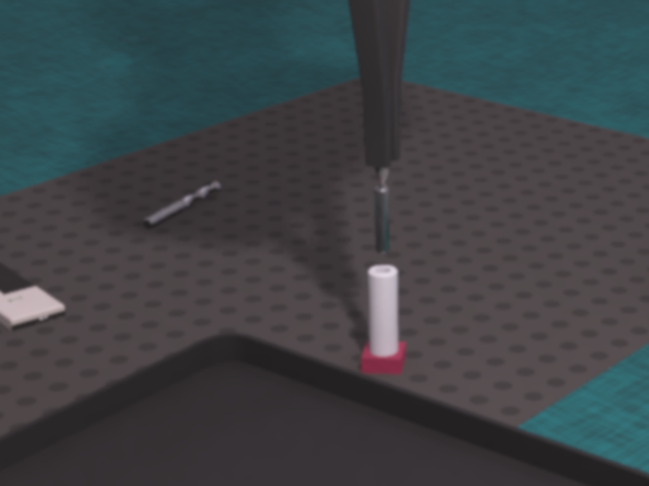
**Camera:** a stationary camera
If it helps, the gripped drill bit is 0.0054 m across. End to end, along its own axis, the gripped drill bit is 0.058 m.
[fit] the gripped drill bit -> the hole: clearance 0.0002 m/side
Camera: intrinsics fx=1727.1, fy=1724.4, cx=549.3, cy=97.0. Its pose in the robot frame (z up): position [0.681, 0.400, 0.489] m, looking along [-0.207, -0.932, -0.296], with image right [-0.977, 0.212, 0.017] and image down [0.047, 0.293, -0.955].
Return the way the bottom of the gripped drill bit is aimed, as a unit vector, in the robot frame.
[0.00, 0.00, -1.00]

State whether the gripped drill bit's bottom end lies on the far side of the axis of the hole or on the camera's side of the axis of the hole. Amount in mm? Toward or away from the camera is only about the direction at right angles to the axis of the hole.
0.0 mm

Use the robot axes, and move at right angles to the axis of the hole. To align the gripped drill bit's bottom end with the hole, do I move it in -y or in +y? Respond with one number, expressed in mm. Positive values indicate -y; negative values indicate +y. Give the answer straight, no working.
0.0

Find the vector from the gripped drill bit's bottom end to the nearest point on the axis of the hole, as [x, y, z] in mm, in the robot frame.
[0.0, 0.0, 0.0]
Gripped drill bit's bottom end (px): [382, 251]
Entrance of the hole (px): [382, 270]
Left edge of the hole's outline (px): [375, 270]
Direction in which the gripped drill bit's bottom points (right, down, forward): [-0.02, 0.96, 0.29]
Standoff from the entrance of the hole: 7.9 mm
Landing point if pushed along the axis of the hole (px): [382, 270]
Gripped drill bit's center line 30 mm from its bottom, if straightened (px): [381, 178]
